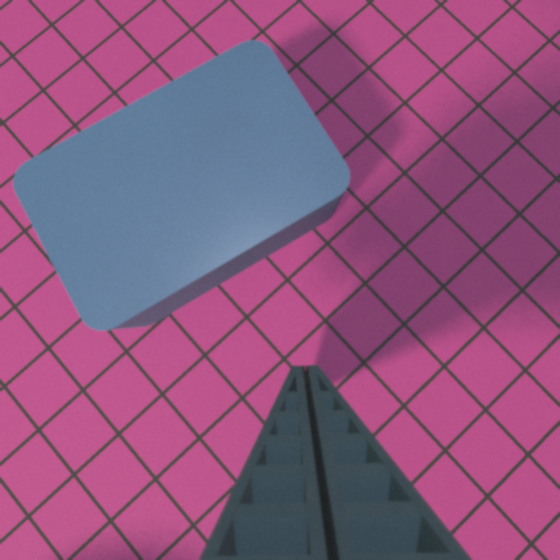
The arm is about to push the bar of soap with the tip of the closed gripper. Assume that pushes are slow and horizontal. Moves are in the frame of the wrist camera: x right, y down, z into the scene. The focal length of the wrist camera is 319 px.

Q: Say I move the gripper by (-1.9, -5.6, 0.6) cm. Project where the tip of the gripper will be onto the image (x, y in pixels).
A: (245, 212)

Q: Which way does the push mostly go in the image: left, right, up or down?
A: up

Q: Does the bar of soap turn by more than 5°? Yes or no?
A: Yes

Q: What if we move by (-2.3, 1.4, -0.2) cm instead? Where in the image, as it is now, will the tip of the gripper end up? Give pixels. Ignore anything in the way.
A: (229, 434)
